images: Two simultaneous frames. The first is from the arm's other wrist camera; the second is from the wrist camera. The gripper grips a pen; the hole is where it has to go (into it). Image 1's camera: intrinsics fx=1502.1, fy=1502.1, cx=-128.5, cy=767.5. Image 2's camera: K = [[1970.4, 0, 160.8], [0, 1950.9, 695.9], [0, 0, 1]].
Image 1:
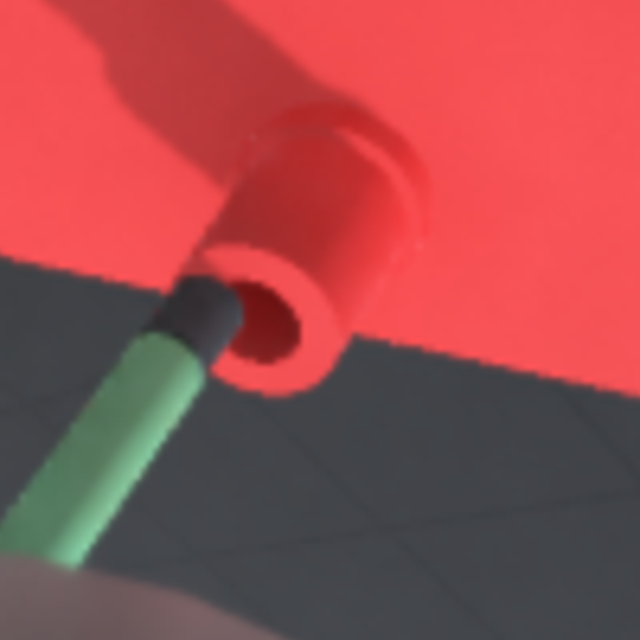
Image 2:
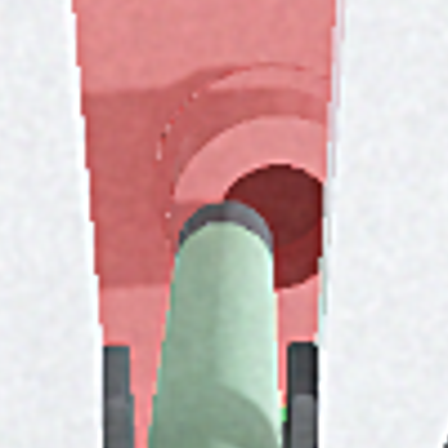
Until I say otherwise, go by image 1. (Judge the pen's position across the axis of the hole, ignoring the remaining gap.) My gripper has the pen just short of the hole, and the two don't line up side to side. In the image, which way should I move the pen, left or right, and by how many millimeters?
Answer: Right, 5.8 mm
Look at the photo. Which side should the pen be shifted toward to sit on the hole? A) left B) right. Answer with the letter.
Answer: B
